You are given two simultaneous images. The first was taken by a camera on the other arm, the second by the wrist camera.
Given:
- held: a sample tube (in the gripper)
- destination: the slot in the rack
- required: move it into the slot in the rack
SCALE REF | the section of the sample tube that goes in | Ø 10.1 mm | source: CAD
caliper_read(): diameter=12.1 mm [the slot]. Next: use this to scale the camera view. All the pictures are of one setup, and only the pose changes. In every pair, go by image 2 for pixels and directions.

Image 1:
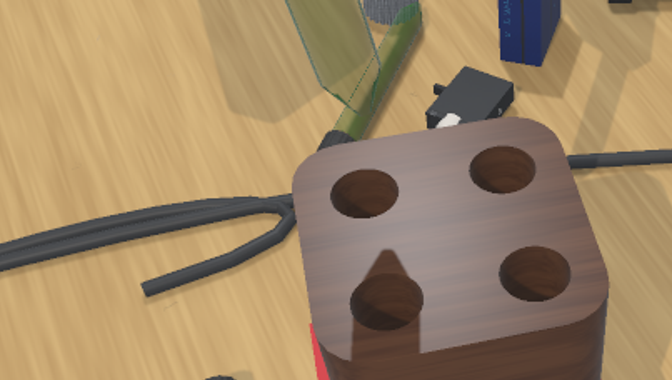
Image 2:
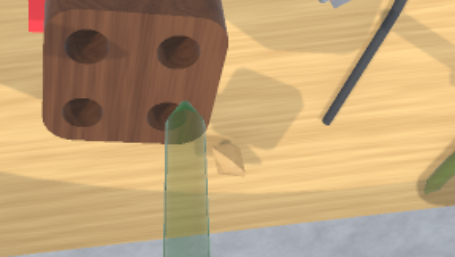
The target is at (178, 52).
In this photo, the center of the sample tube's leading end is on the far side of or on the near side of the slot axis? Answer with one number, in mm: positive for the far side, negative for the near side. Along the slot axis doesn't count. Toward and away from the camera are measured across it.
+3

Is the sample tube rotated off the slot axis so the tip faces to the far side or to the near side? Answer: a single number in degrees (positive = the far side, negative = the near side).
+8.2

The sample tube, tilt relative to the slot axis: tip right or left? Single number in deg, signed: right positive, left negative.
+3.7

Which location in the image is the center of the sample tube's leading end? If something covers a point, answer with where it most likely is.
(185, 104)

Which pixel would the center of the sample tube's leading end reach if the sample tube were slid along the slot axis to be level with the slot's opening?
(179, 60)

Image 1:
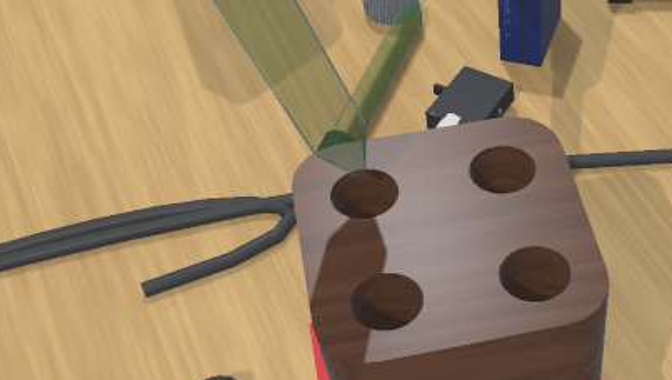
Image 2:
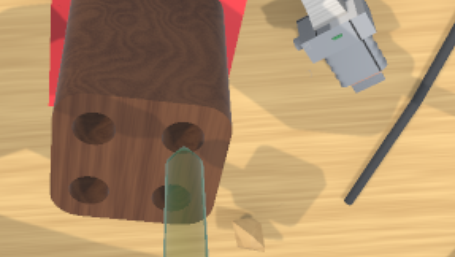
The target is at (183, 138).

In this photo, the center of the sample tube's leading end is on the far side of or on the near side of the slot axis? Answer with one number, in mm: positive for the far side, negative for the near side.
0

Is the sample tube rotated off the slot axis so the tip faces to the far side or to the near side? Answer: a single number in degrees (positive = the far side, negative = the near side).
+14.6

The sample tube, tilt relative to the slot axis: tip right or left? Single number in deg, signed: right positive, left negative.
-0.1

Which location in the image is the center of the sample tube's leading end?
(184, 150)

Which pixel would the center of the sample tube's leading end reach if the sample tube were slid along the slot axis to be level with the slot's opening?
(184, 137)

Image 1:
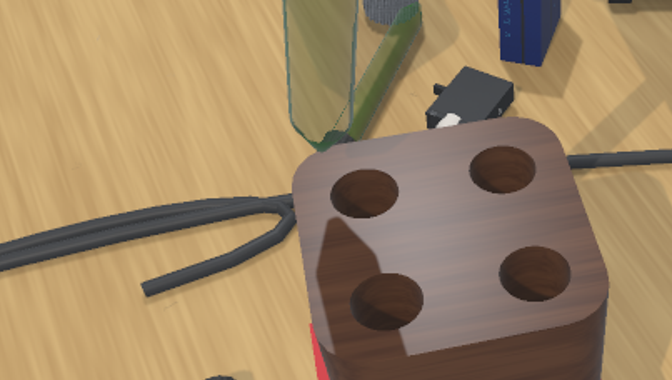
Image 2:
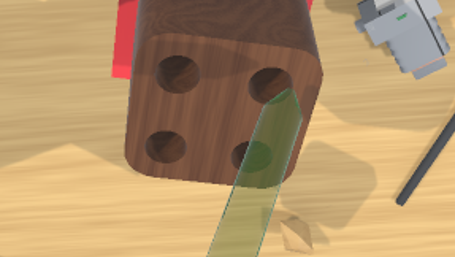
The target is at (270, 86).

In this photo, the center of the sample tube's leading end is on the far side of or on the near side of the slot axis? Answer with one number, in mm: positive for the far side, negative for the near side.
-4

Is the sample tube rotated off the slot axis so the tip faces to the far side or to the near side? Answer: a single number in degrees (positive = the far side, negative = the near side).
-1.8

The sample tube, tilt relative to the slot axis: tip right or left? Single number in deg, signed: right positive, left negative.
+18.7

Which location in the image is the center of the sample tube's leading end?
(290, 92)

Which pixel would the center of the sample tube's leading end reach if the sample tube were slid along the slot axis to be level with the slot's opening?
(286, 70)

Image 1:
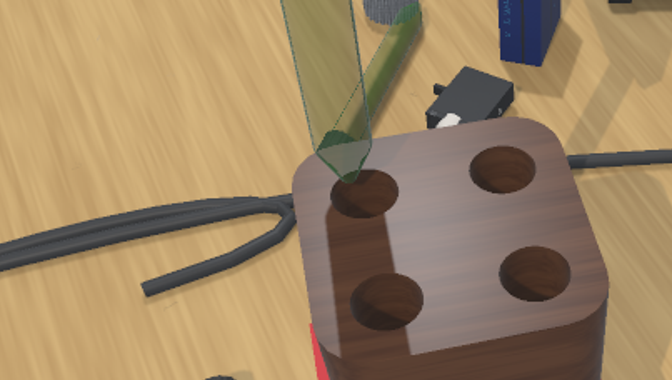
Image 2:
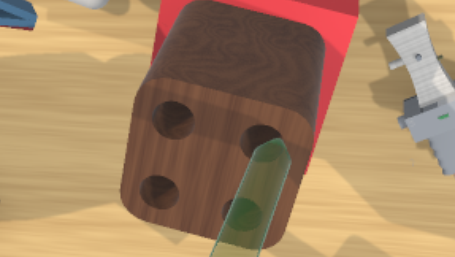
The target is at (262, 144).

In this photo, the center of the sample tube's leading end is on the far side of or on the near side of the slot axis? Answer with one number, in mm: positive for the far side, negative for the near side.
-2

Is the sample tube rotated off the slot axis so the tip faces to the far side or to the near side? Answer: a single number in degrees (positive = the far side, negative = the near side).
-1.3

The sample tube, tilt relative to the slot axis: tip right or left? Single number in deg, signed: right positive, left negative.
+5.2

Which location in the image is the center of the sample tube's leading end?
(278, 141)

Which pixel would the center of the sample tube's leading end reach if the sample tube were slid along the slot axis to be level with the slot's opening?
(278, 141)

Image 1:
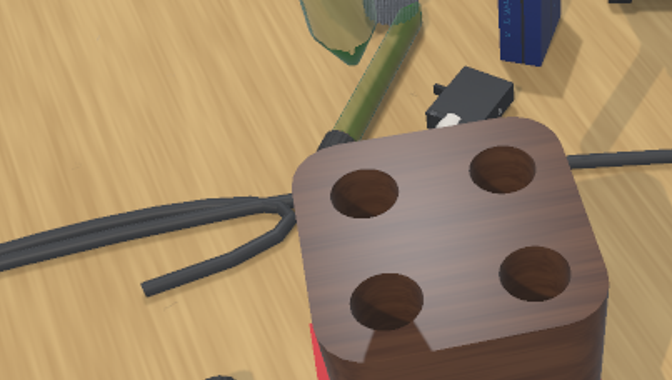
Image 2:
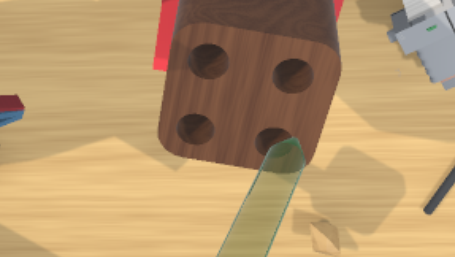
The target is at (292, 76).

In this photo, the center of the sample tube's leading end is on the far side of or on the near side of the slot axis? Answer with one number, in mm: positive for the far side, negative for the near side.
+2

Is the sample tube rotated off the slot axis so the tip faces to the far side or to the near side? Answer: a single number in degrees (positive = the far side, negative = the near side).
+6.8

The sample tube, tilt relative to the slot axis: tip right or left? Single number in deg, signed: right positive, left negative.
+14.2

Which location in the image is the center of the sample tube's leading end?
(294, 141)

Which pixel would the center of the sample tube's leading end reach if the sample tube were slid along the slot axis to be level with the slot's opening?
(292, 83)

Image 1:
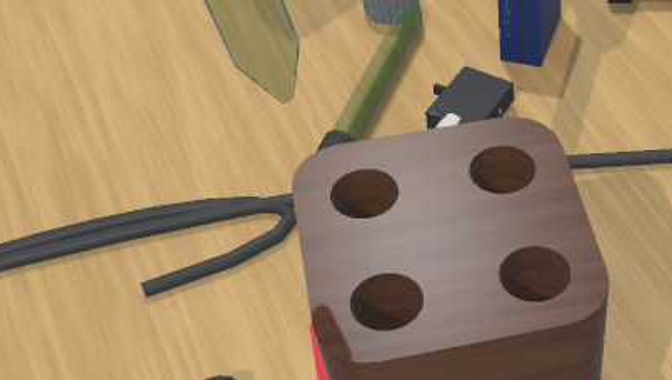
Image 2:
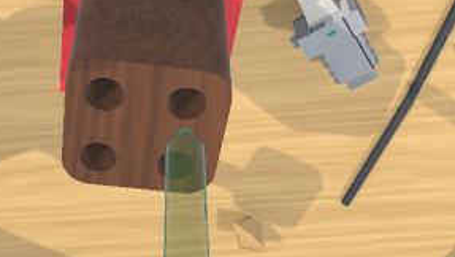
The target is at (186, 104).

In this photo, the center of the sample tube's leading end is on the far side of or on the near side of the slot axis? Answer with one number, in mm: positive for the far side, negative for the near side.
-9

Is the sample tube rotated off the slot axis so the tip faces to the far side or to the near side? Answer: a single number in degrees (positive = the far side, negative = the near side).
+6.7

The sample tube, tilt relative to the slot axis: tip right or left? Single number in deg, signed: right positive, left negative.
0.0

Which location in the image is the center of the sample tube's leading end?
(185, 132)

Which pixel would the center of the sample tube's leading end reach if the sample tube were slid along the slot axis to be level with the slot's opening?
(184, 79)
